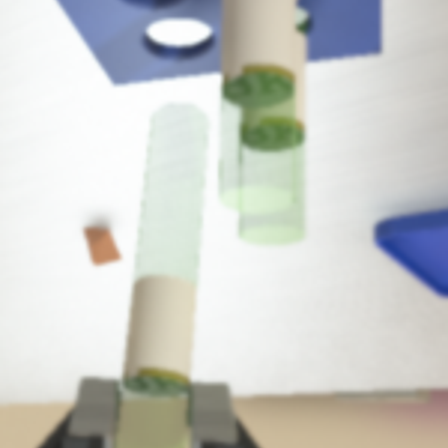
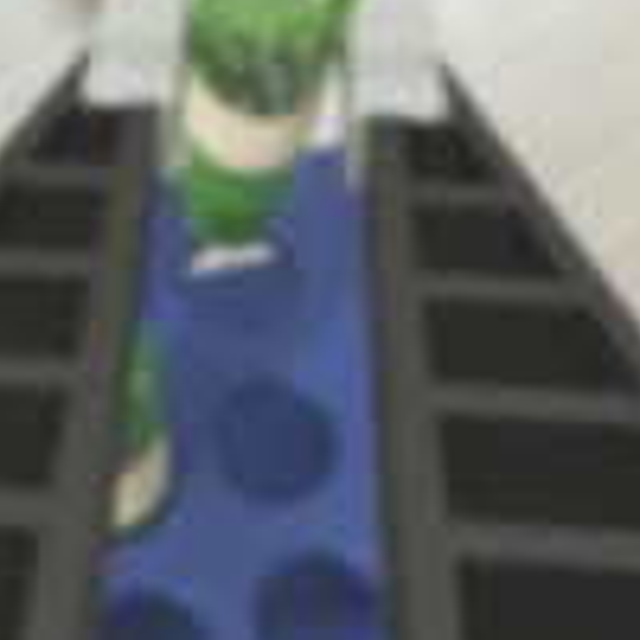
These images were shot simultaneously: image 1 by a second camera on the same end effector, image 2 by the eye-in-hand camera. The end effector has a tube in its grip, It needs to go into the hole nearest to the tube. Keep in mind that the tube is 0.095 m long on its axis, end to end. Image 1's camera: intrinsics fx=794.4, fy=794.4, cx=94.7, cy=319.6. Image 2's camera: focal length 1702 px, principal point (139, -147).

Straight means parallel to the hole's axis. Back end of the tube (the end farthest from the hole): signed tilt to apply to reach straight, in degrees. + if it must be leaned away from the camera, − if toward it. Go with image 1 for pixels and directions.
10.3°
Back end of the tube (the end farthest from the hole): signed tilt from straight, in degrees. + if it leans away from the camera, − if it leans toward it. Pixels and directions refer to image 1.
-10.3°
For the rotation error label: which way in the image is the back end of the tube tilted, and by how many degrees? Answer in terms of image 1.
Left, 2.8°
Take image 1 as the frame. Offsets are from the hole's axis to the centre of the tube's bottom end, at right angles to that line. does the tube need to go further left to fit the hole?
yes
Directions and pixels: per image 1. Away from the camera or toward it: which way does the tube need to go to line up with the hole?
toward
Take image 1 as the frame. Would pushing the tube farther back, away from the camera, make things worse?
Yes
